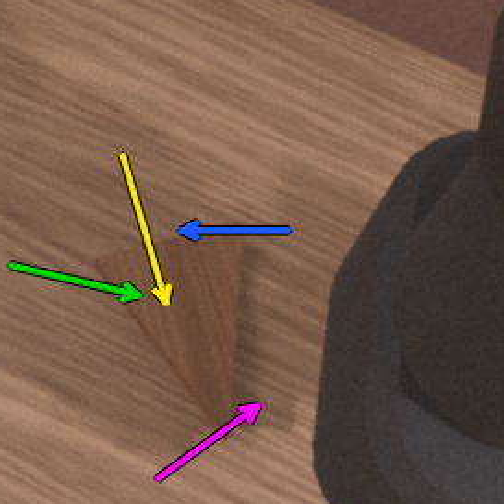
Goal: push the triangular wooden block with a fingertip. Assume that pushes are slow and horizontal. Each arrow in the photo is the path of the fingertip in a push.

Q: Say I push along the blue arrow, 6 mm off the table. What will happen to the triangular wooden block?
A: It slides, and turns counterclockwise by about 40° (seen from above).
